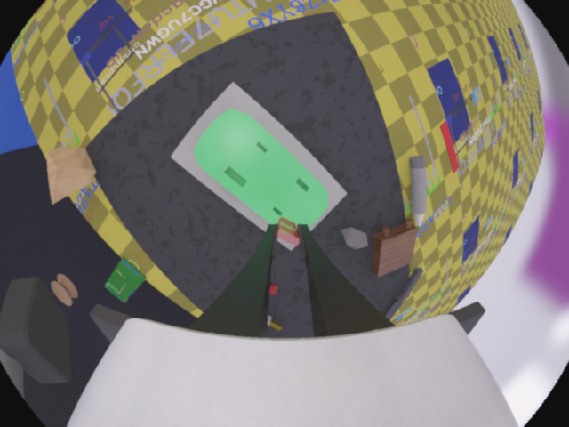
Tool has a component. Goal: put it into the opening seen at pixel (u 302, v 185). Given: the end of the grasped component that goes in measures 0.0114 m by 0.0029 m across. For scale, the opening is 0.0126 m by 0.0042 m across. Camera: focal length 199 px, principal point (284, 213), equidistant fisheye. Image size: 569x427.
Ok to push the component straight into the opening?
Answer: No. Swing the component's rear end 11° to the right and 9° toward the bottom of the picture, pivoting on its tip. Turn it 17° clockwise, as seen from its rear end. Move the component 15.2 mm to the right and 22.3 mm toward the top of the picture. Then slide it straight in.

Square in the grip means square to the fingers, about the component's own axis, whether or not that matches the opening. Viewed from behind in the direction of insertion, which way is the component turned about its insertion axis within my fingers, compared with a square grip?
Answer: Clockwise
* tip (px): (287, 221)
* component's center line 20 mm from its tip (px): (287, 229)
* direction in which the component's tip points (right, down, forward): [0.00, -0.23, 0.97]
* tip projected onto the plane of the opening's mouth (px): (283, 213)
